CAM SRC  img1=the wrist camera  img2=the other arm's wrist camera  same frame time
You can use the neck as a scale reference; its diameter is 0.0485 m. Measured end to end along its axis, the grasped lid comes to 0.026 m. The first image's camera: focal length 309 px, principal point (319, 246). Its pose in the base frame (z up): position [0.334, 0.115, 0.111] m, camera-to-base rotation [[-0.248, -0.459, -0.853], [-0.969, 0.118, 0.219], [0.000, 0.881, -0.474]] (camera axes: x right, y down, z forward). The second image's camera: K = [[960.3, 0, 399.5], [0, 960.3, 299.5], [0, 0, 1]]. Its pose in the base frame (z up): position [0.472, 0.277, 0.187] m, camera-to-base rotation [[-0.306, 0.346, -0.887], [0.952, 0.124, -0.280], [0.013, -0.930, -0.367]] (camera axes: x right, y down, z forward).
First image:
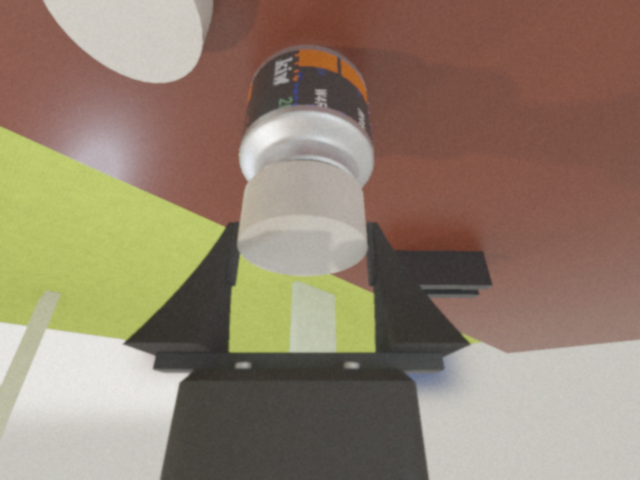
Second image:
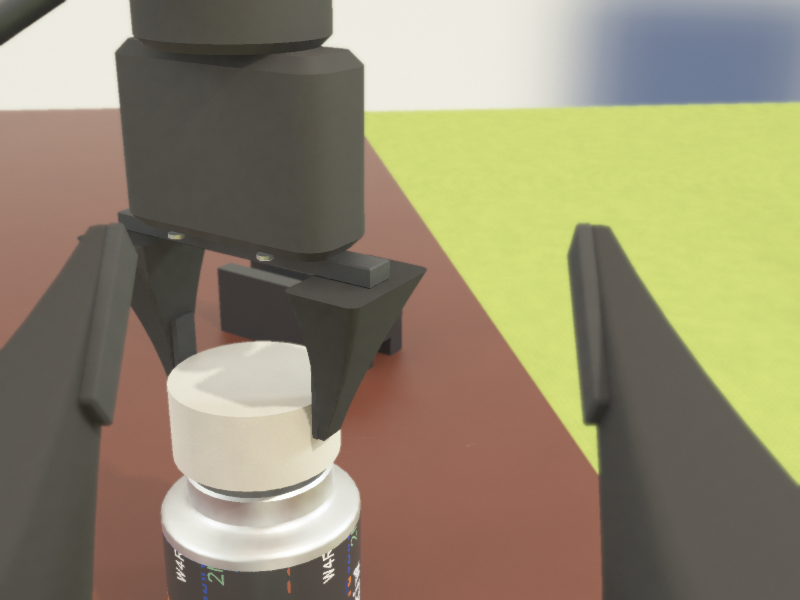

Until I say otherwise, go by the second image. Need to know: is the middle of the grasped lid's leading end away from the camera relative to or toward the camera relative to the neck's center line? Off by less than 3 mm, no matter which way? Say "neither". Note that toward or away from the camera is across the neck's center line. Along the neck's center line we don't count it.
neither
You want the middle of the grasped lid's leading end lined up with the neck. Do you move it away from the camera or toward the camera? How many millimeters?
Away, 1.8 mm
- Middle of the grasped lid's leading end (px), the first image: (304, 201)
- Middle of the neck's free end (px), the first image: (306, 194)
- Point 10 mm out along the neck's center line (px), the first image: (306, 211)
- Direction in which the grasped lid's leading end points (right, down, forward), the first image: [0.00, -0.88, 0.47]
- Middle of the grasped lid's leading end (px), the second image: (257, 446)
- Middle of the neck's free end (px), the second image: (259, 458)
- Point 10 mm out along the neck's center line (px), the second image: (258, 432)
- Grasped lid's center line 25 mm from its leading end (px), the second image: (254, 377)
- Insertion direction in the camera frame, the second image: [-0.01, 0.93, 0.37]
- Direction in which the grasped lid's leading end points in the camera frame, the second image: [-0.01, 0.93, 0.37]
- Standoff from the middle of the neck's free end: 5.8 mm
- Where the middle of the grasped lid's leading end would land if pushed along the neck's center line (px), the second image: (258, 461)
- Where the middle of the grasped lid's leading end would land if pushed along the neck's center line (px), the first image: (304, 191)
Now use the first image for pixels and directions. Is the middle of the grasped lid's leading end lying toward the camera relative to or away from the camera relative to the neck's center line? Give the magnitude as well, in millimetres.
Toward, 1.6 mm
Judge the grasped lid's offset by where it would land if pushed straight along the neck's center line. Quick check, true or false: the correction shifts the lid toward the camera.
False
